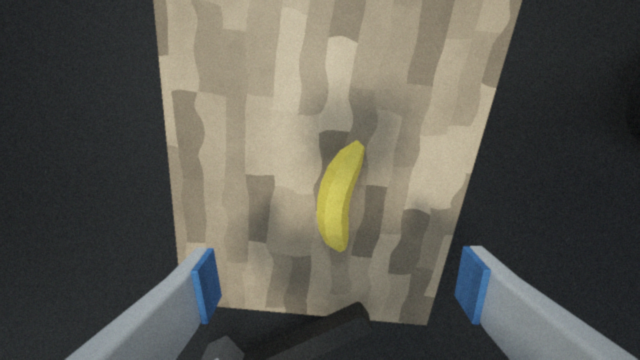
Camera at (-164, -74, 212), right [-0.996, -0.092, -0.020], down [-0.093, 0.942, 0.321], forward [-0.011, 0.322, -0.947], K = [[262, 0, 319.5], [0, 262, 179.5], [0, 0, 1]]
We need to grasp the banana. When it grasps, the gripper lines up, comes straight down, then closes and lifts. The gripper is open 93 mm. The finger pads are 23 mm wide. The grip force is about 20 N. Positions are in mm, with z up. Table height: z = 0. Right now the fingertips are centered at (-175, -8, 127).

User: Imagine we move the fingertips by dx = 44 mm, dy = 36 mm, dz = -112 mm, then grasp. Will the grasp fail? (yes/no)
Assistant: yes

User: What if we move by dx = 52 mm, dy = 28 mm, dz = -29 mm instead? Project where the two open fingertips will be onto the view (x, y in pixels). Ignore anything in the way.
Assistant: (142, 271) and (317, 270)

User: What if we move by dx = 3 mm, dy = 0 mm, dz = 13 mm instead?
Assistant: (196, 296) and (468, 295)

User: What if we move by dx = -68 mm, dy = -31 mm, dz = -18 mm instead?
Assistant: (392, 199) and (618, 196)
